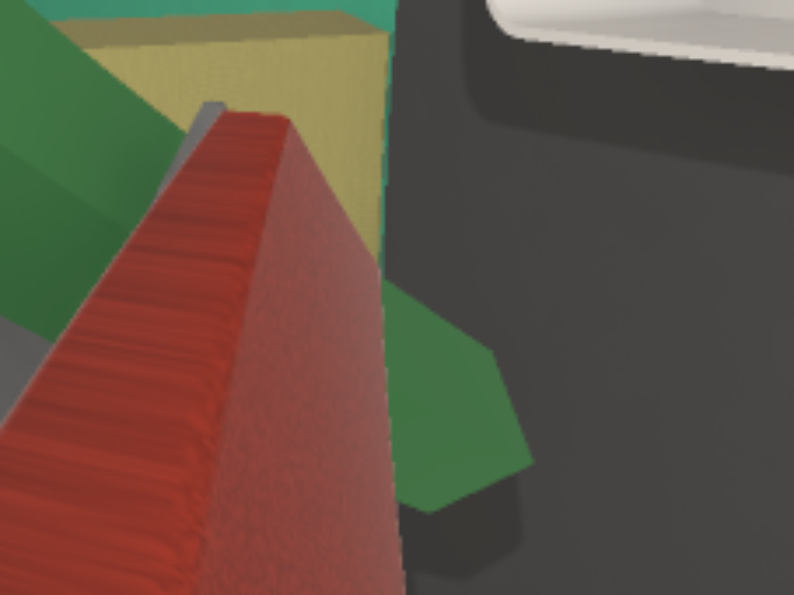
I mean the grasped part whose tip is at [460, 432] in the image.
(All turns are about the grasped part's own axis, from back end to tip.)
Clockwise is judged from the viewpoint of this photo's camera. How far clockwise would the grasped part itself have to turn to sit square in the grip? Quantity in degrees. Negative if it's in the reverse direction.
30

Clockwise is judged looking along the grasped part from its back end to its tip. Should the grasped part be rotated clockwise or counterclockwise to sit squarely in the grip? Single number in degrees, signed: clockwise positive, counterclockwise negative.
30

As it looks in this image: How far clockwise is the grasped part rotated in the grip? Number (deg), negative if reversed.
-30

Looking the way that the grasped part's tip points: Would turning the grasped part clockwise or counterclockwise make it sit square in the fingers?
clockwise
